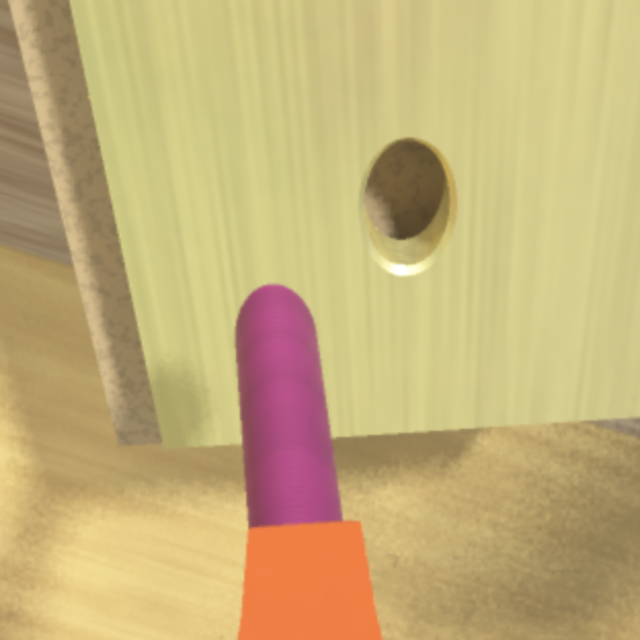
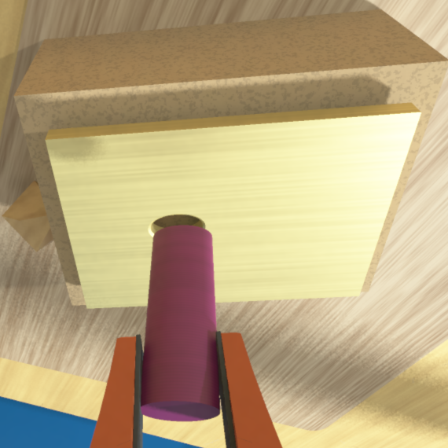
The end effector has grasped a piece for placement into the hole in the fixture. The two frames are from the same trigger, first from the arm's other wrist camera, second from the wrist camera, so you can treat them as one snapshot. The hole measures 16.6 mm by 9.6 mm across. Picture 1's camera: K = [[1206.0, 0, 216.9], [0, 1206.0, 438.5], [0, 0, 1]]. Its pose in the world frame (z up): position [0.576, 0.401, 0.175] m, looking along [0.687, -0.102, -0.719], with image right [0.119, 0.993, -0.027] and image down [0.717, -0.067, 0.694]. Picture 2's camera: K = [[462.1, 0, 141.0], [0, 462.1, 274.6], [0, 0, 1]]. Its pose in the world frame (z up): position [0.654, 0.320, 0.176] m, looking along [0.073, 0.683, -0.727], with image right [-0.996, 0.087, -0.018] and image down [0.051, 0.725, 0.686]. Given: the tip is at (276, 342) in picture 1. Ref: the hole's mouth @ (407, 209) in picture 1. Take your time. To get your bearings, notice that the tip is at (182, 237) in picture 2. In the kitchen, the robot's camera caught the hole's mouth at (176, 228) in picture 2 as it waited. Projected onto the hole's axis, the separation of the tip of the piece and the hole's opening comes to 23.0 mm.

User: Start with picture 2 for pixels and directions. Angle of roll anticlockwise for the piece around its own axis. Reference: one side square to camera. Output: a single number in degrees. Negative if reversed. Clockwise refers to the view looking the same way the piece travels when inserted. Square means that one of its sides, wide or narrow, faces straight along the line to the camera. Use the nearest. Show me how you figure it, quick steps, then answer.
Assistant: Across its tip, its midline runs from (153, 237) to (211, 236)
Square to the camera, that would run from (153, 236) to (211, 237)
So it's rolled about 2° anticlockwise
So: +2
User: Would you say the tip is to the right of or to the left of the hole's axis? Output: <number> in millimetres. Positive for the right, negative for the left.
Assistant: +1.4
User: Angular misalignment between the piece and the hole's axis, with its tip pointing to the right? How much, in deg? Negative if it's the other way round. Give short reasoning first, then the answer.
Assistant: Tip at (182, 237)
30 mm back along its center line: (180, 332)
If it were straight, that would be at (189, 326)
The difference has a component of 8.8 px to the left
At about 4.75 px/mm, that's 8.8 / 4.75 = 1.9 mm
Its back end leans asin(1.9 / 30) = 4° that way, so its tip points to the right
So: +4
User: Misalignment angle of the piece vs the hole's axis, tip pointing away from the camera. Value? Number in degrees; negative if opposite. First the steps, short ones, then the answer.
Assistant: If it were straight, the piece would be seen about 39° from end-on
It's seen about 42° from end-on
Its back end leans 42 - 39 = 3° further from the camera, so its tip points nearer to the camera
So: -3
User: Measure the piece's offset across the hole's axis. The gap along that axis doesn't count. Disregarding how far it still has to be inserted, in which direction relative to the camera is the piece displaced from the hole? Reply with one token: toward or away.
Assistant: toward
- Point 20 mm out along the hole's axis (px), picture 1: (424, 321)
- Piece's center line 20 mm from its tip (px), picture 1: (292, 497)
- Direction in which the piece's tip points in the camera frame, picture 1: [-0.04, -0.73, 0.68]
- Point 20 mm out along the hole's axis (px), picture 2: (179, 271)
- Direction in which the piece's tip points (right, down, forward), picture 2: [0.07, -0.73, 0.68]
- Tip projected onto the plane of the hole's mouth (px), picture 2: (178, 187)
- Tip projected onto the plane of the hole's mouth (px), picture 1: (274, 212)
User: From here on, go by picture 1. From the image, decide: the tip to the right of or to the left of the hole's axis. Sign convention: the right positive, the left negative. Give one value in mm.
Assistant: -14.7
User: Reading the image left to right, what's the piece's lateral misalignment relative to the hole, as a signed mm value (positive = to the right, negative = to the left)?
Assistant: -14.7 mm
